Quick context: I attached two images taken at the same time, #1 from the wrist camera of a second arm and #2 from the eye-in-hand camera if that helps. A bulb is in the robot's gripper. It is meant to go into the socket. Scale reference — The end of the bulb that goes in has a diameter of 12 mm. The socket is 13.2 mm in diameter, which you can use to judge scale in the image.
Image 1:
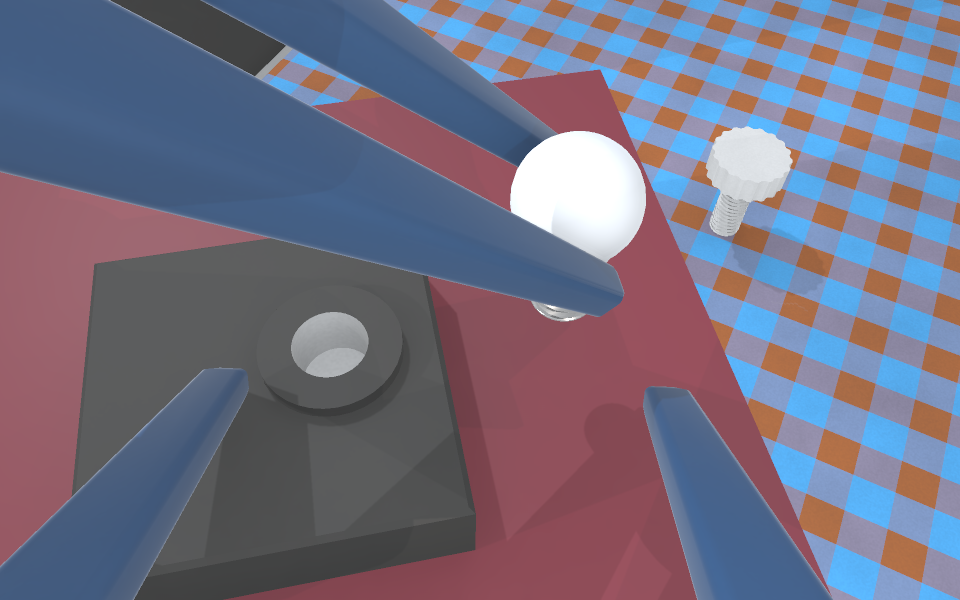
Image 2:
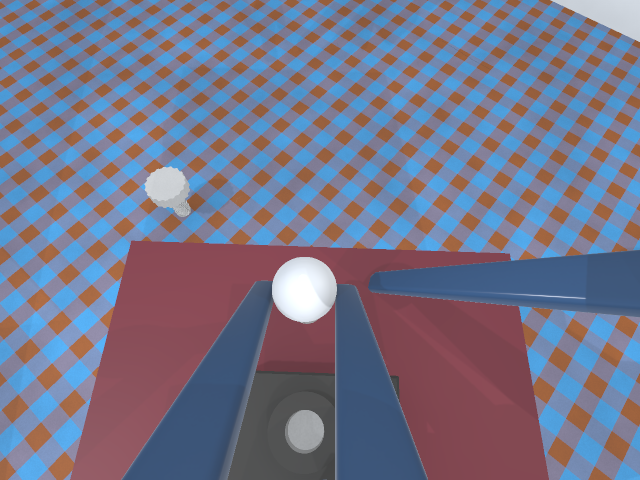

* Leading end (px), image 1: (562,295)
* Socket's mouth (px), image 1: (329,343)
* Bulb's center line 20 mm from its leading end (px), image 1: (573,221)
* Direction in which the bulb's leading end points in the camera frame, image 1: [-0.01, 0.57, 0.82]
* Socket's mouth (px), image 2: (304,431)
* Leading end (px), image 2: (307,308)
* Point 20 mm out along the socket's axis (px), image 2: (301,434)
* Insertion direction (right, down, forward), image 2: [0.00, 0.40, 0.92]
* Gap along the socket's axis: 1.6 mm
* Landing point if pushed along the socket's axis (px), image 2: (307,309)
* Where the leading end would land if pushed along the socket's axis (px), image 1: (561,300)
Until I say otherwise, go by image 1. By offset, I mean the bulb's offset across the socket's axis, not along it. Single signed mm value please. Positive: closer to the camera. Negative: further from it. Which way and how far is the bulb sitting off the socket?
-6.9
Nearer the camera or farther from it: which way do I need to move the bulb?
Nearer the camera.
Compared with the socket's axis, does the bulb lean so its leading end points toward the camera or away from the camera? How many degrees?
0.0°
